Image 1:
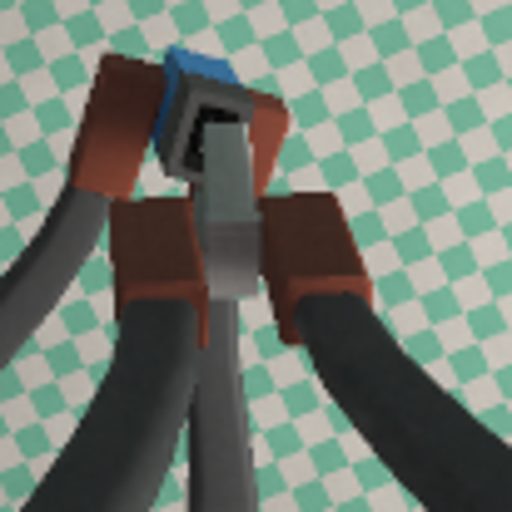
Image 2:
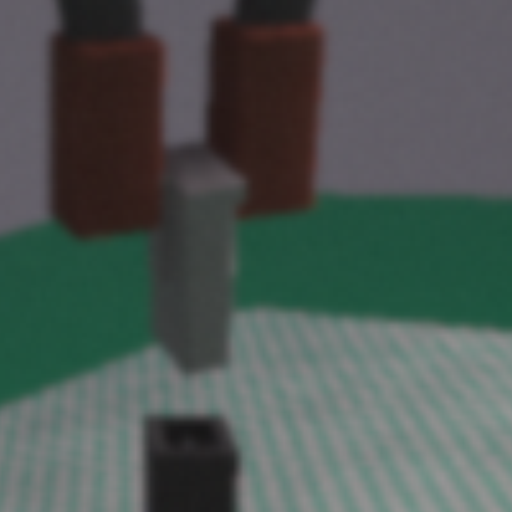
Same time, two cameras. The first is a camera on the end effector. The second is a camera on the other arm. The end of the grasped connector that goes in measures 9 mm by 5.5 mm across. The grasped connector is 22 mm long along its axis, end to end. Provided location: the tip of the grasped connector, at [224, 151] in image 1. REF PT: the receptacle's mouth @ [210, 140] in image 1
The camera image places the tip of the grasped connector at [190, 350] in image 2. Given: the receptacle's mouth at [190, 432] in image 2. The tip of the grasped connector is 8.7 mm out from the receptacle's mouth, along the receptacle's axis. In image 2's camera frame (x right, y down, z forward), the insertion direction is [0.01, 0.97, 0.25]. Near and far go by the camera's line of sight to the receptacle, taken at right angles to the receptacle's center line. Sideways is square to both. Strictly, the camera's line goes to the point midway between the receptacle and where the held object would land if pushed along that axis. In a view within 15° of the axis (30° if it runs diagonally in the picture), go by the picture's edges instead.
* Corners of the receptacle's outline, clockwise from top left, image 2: [159, 419], [211, 418], [222, 447], [167, 447]
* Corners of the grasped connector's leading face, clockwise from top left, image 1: [202, 121], [247, 121], [246, 181], [202, 181]

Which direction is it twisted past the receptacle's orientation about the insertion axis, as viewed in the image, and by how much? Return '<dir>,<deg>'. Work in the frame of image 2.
counterclockwise,18
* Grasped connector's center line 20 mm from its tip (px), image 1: [232, 250]

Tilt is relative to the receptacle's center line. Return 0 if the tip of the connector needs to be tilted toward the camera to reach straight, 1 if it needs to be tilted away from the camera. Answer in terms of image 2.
0

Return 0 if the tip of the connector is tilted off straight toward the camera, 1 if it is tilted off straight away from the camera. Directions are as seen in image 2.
1
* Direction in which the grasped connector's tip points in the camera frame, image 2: [0.05, 0.85, 0.52]
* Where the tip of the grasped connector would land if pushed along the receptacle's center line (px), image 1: [213, 131]
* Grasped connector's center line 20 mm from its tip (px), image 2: [193, 182]

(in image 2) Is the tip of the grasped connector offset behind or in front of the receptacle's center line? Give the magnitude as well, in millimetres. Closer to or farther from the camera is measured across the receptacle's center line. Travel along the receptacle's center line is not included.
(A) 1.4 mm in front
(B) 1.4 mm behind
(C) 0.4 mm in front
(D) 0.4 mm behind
B

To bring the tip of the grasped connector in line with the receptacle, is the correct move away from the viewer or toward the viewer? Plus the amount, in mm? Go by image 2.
Toward, 1.4 mm
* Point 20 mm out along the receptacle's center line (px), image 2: [193, 249]
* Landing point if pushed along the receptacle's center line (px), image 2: [188, 428]

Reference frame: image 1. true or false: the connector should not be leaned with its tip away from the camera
false
